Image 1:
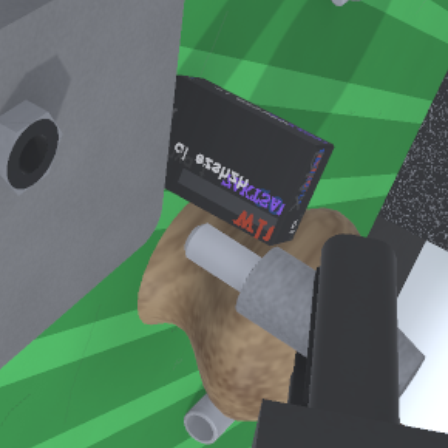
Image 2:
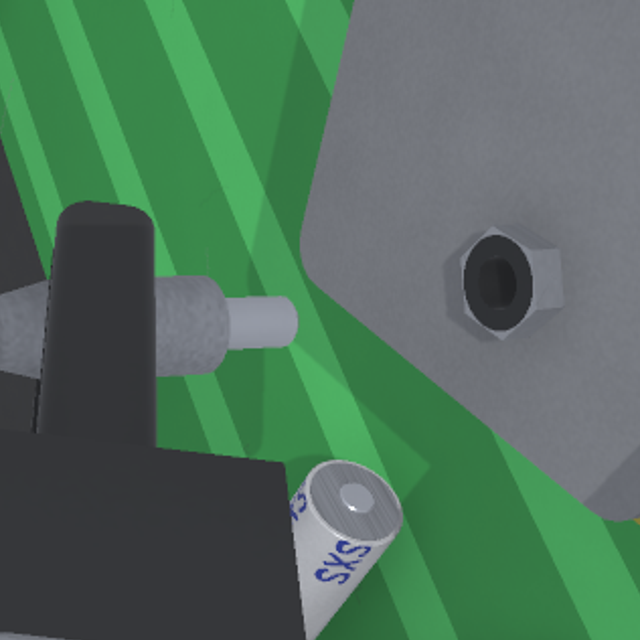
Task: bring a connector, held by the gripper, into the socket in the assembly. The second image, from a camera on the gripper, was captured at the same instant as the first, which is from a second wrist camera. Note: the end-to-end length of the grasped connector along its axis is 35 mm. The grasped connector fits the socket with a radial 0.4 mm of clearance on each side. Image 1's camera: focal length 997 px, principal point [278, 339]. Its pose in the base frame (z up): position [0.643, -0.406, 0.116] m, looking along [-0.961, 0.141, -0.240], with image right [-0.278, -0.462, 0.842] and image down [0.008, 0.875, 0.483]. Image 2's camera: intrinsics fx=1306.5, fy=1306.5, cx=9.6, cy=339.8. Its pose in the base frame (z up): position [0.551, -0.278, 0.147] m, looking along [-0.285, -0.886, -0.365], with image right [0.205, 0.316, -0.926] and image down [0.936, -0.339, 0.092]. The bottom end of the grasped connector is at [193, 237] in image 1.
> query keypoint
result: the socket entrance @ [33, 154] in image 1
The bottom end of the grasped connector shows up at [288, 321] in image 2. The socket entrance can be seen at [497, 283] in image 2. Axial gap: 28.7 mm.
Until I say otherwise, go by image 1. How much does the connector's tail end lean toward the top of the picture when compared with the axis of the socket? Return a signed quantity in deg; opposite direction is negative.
-3.5

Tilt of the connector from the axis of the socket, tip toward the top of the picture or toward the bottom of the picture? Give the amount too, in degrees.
Up, 3.5°

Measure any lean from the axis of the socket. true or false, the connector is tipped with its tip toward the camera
true

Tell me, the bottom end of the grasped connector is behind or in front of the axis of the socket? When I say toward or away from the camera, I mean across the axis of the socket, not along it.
In front

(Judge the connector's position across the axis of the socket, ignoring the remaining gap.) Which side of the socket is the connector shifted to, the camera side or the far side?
The camera side, 1.8 mm.
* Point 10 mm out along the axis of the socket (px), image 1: [87, 184]
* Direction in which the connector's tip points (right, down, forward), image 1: [-0.82, -0.54, 0.20]
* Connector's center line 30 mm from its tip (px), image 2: [39, 331]
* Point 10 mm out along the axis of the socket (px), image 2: [427, 289]
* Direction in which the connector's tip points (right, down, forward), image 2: [0.91, -0.04, 0.41]
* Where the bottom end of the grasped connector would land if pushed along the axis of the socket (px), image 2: [496, 300]
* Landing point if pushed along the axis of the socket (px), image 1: [29, 146]
